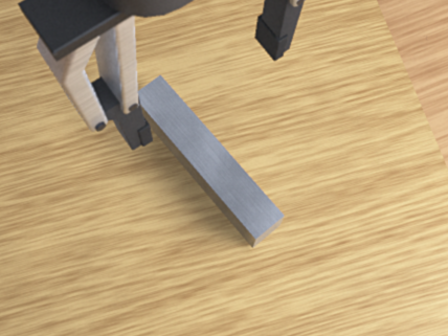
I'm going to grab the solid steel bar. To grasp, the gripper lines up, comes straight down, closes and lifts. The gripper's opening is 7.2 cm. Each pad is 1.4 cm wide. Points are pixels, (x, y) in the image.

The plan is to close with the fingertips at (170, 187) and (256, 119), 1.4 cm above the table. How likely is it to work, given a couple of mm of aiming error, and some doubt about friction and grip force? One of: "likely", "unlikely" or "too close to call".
likely
